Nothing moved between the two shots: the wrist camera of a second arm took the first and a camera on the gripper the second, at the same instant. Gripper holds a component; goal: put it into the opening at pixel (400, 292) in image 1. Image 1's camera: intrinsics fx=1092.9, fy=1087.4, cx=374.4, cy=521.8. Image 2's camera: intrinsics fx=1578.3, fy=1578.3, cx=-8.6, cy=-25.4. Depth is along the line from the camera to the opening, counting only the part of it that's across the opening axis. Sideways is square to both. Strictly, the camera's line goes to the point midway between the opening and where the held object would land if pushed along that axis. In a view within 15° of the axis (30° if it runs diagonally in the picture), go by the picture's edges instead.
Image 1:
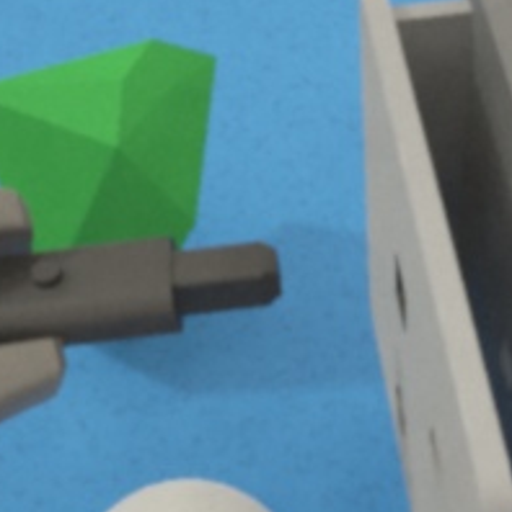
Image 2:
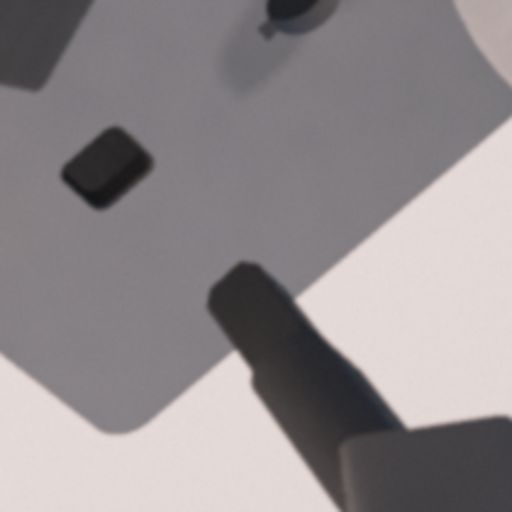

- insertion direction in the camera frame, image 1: [0.99, -0.14, 0.06]
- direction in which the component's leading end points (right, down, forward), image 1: [0.99, -0.12, 0.00]
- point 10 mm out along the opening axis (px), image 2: (142, 223)
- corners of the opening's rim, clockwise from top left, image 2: (58, 173), (114, 124), (156, 164), (101, 212)
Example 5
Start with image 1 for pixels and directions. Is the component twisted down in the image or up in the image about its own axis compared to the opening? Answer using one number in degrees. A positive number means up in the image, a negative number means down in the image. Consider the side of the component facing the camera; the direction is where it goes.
+1
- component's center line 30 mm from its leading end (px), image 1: (69, 296)
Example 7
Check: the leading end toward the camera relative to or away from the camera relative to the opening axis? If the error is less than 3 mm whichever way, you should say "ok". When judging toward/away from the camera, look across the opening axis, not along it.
away
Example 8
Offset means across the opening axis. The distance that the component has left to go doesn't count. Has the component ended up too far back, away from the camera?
Yes
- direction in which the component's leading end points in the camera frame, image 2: [-0.34, -0.46, 0.82]
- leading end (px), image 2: (236, 285)
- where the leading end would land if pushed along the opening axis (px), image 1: (389, 257)
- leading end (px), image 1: (279, 271)
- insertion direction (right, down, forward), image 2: [-0.29, -0.45, 0.84]
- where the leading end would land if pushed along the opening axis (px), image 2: (176, 196)
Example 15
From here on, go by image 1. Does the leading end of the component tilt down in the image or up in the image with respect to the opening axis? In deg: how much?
down, 1°
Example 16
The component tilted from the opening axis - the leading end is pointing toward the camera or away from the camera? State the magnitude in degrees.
toward, 3°
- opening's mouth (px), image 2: (107, 168)
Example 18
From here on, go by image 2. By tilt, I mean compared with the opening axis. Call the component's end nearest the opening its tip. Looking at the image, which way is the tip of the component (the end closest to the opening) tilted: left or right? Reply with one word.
left
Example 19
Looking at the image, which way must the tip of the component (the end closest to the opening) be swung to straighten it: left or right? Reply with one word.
right
